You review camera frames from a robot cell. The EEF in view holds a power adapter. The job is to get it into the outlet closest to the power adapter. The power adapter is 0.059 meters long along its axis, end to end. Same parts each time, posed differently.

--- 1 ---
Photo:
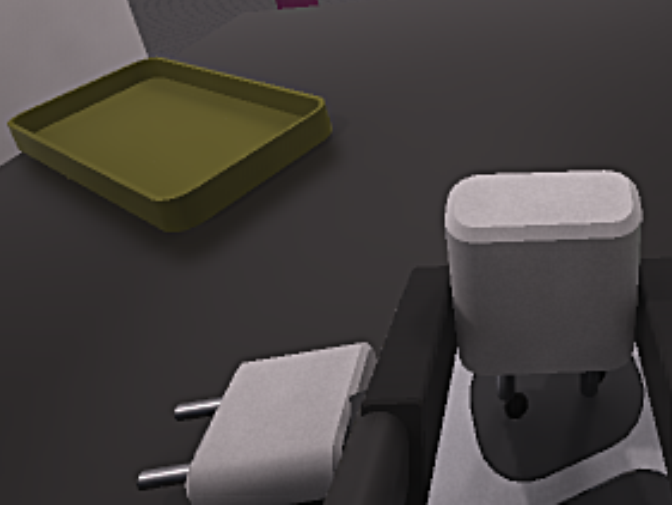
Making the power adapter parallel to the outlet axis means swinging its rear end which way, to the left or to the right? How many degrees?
6 degrees left
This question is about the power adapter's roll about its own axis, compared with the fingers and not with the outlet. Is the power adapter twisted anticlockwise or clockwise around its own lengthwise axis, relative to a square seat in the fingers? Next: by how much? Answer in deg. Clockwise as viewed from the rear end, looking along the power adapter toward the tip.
0 degrees
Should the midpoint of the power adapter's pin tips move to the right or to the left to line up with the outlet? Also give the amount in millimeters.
1.9 mm right
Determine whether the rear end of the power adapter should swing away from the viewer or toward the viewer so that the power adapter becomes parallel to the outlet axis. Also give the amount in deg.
1 degree toward
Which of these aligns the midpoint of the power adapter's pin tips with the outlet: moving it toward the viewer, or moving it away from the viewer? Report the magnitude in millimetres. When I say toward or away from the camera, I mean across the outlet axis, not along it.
0.6 mm away
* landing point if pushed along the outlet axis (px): (548, 394)

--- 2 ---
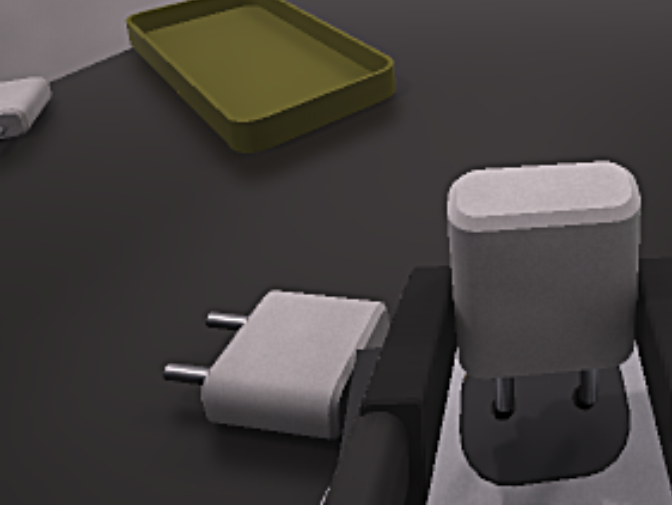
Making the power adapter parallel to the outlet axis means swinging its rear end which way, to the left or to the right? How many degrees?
0 degrees
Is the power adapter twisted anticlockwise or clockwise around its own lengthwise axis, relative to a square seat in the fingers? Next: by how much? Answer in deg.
3 degrees anticlockwise
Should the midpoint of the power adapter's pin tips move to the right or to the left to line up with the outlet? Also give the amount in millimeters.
0.8 mm left
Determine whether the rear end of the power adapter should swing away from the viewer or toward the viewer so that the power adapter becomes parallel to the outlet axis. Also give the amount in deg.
7 degrees toward
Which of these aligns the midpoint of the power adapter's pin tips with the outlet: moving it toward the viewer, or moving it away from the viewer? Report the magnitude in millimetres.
2.8 mm away
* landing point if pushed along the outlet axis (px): (547, 415)

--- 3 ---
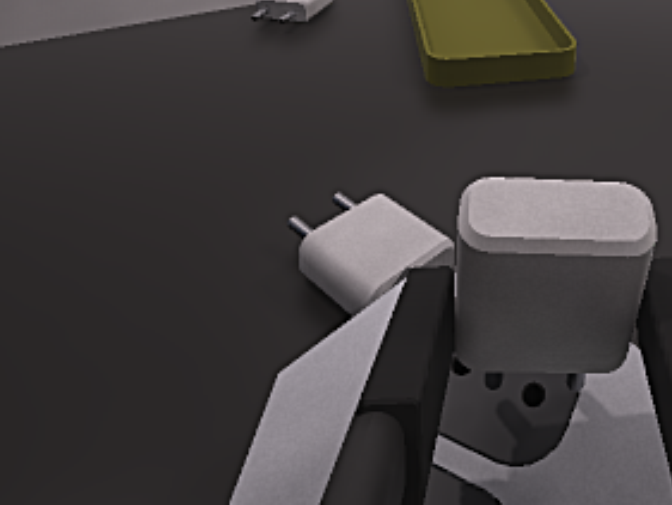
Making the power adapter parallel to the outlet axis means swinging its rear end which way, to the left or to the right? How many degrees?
6 degrees left
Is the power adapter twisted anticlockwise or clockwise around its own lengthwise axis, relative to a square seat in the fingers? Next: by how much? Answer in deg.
0 degrees
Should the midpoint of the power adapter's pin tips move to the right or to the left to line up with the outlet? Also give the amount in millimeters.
8.7 mm left
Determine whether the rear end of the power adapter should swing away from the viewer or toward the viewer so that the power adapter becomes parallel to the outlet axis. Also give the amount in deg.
4 degrees away
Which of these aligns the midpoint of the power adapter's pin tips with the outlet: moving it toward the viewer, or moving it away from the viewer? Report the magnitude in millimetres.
4.3 mm away
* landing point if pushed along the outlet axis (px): (534, 392)

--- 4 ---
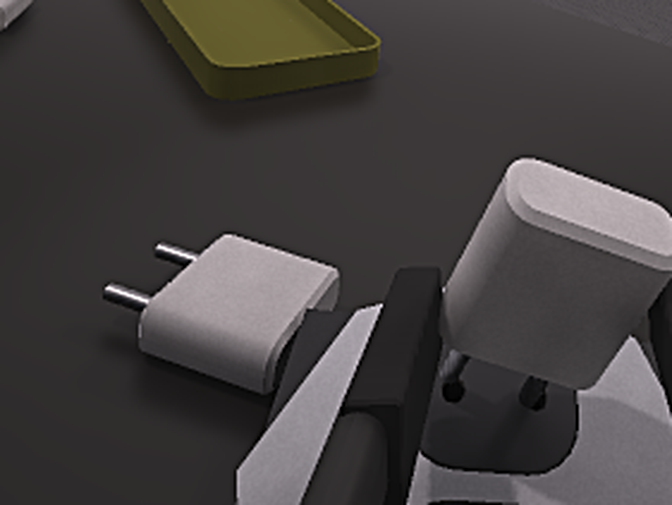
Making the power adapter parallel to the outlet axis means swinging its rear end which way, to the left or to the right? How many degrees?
12 degrees left
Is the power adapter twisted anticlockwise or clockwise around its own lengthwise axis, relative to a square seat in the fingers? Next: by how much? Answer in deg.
3 degrees clockwise
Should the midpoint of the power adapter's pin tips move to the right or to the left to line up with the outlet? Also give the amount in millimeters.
1.9 mm right
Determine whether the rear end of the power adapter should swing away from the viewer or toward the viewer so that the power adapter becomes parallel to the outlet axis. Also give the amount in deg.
3 degrees toward
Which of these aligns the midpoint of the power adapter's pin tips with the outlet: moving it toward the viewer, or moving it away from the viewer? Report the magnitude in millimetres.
0.6 mm away
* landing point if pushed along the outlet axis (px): (486, 394)

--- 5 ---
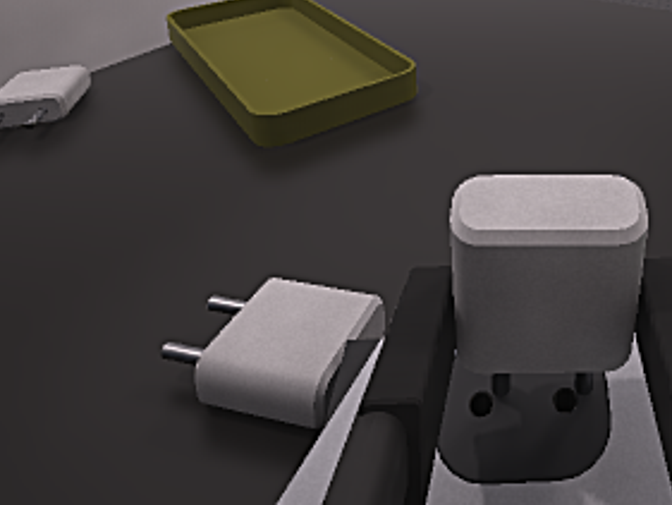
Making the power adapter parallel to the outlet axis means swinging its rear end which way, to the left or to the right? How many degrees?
2 degrees left
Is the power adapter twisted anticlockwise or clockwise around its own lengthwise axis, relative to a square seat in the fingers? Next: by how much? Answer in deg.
0 degrees
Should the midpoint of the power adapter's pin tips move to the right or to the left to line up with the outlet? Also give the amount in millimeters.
4.5 mm left
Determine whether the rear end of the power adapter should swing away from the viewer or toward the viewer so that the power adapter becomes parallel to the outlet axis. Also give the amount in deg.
2 degrees away
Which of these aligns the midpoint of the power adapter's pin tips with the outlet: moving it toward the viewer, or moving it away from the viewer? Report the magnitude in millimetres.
2.5 mm toward
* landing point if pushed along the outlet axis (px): (542, 389)

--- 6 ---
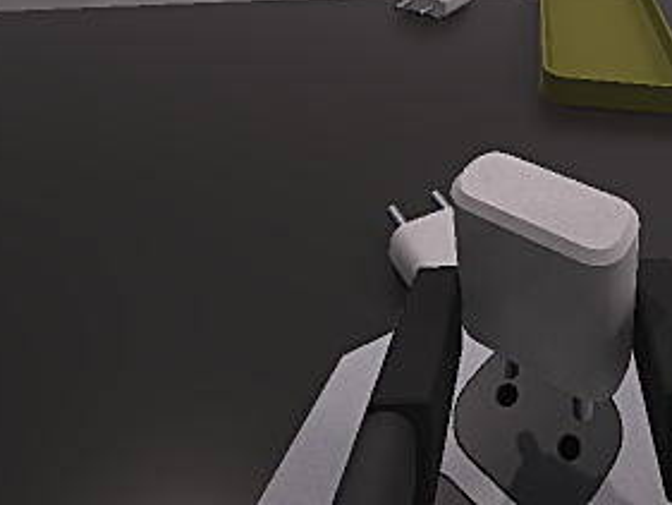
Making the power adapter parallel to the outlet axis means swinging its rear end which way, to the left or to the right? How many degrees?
0 degrees
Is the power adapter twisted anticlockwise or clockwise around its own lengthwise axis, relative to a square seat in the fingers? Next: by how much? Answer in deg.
31 degrees clockwise
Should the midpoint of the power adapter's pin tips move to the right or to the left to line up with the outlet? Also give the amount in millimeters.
2.1 mm left
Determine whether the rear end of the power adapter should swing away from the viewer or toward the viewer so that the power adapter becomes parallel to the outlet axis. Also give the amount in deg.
0 degrees
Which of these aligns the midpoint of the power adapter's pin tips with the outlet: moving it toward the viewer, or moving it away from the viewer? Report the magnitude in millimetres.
1.0 mm away
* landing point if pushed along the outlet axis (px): (546, 424)

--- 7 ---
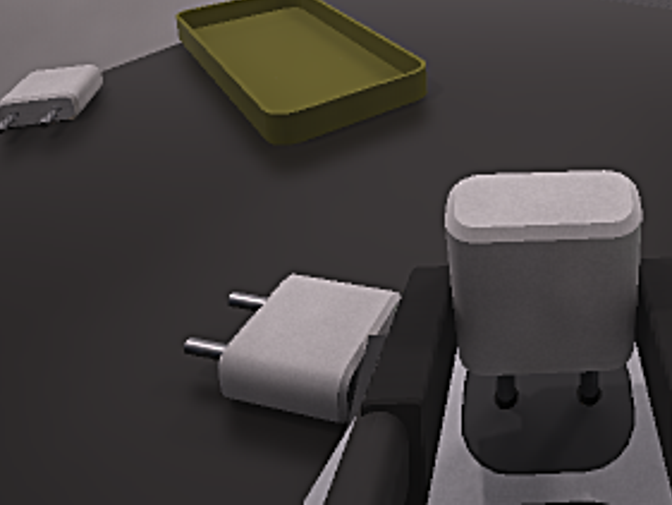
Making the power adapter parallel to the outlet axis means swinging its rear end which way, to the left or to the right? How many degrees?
0 degrees
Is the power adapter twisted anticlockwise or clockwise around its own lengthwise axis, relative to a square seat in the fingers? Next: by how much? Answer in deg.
0 degrees
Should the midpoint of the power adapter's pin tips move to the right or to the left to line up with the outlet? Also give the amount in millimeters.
0.0 mm
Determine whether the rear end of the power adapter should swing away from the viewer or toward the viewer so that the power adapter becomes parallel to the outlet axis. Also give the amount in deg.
0 degrees
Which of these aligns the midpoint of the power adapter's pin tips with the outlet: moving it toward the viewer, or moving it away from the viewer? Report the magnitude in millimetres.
0.0 mm
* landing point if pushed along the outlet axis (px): (547, 395)
